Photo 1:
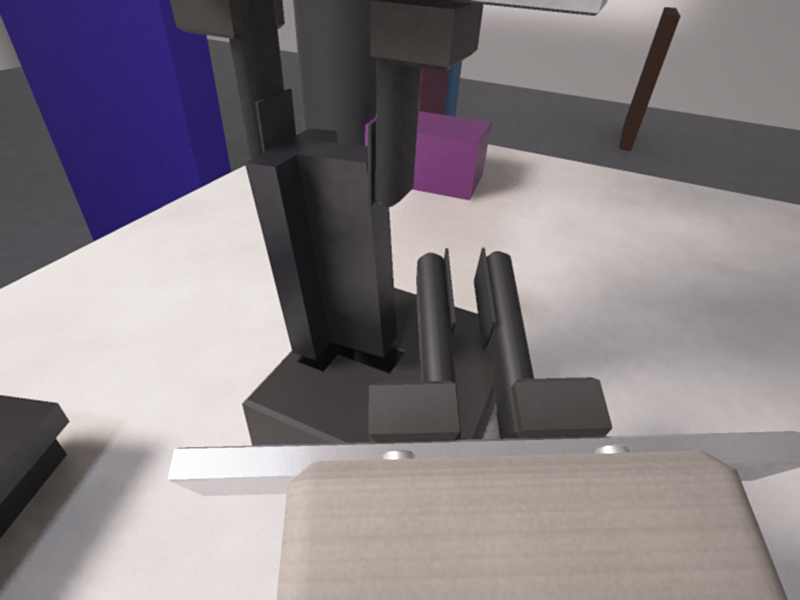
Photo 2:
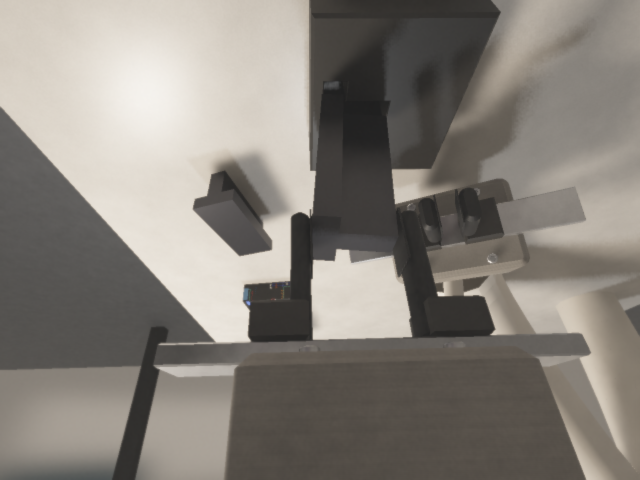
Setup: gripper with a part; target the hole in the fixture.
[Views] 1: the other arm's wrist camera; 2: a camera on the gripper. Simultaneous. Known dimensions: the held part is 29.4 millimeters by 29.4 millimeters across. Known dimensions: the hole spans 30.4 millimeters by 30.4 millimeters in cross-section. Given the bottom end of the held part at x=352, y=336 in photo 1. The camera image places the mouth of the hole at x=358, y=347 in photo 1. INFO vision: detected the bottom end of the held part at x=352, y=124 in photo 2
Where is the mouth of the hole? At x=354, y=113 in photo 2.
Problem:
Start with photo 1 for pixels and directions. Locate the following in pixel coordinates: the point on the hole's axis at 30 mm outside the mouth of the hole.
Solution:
x=358, y=278
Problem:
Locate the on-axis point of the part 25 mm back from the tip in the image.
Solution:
x=343, y=276
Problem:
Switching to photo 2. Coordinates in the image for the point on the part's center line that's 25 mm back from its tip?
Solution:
x=352, y=162
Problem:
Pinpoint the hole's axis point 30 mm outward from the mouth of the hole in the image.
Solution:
x=362, y=157
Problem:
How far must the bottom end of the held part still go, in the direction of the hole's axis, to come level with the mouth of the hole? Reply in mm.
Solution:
6.2 mm
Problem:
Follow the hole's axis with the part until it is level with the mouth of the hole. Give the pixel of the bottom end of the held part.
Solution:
x=351, y=116
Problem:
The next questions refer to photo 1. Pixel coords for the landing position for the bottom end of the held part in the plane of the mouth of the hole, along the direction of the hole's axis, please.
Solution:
x=352, y=349
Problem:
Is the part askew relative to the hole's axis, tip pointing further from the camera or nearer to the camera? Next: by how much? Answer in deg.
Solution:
1° nearer
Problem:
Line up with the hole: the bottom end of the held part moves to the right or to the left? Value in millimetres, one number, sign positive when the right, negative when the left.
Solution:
+2.2
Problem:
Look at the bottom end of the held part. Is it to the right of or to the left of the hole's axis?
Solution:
left
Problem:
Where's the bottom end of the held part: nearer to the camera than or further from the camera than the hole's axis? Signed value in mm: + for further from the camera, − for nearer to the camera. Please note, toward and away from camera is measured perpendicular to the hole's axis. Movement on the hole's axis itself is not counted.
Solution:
-0.6
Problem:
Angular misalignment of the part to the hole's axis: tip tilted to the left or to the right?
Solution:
right
